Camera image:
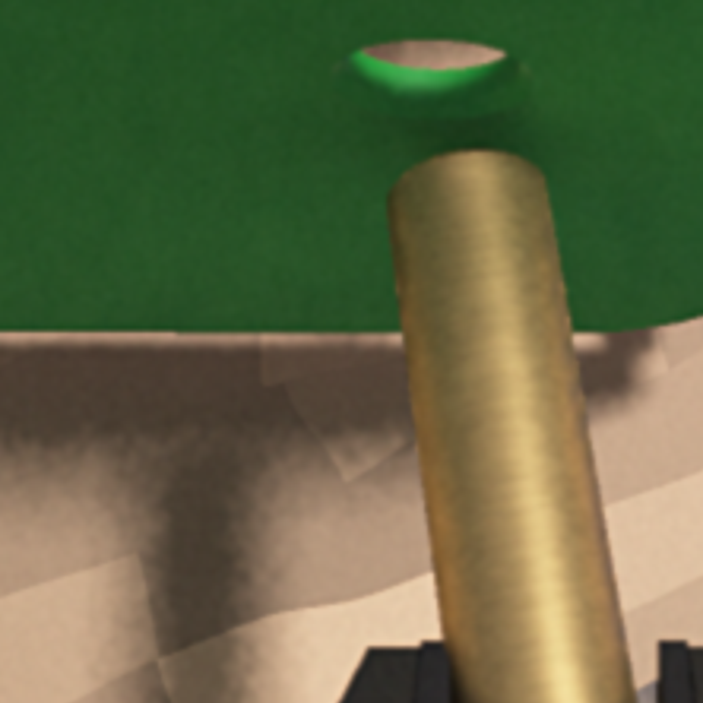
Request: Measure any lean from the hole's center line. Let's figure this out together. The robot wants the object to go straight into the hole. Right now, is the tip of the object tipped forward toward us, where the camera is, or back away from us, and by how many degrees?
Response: Back away from us, 11 degrees.
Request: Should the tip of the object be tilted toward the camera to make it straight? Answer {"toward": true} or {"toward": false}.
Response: {"toward": true}
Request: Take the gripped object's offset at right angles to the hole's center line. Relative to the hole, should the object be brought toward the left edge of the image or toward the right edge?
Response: It should be brought toward the left edge.
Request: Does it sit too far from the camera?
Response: Yes.
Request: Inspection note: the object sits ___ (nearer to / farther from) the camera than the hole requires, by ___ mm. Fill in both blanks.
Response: Farther from, 10.1 mm
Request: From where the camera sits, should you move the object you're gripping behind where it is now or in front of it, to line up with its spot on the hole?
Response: In front
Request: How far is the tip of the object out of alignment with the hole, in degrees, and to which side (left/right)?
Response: 8 degrees, left
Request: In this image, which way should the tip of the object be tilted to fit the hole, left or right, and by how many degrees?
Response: Right, 8 degrees
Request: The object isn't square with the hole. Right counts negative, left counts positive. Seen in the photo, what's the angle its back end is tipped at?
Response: -8°
